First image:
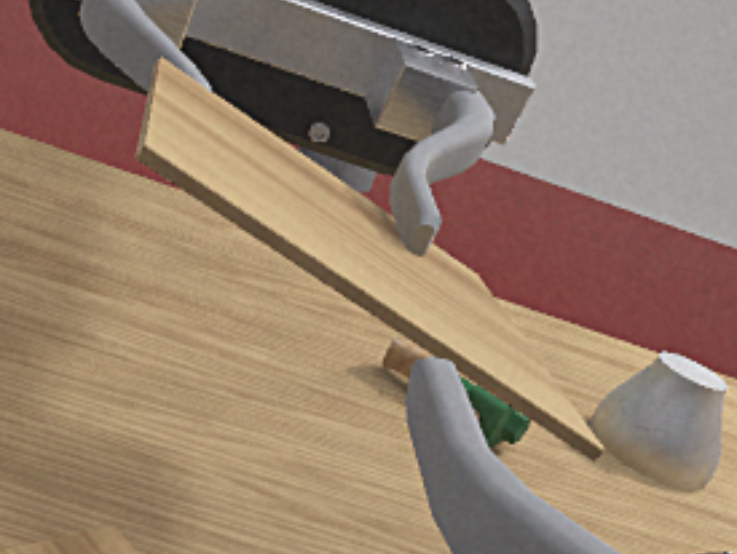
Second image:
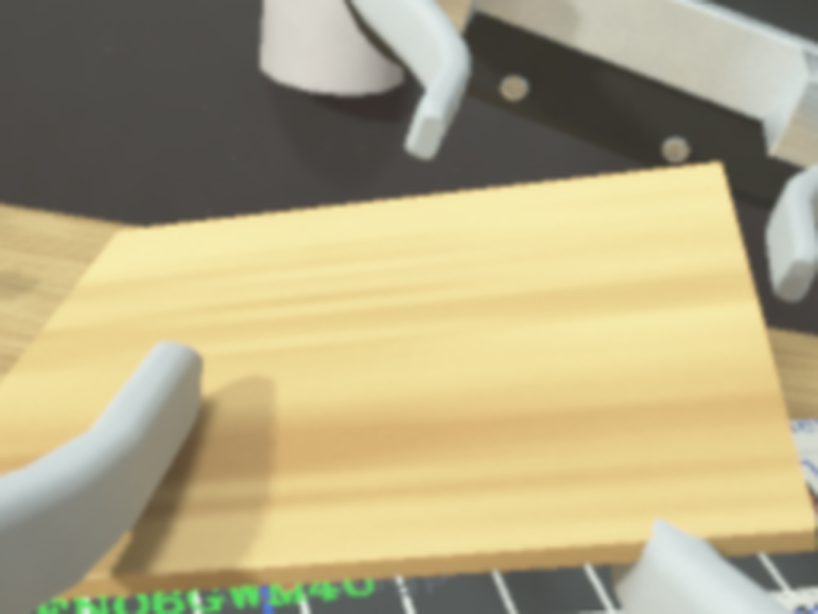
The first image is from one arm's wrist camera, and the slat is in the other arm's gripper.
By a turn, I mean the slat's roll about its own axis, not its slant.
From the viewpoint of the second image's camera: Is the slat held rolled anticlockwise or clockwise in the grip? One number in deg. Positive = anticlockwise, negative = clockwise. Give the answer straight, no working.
16
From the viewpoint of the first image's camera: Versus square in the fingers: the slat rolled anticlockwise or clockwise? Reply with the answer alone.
Clockwise
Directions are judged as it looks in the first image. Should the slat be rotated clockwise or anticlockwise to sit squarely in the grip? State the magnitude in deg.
16 degrees anticlockwise
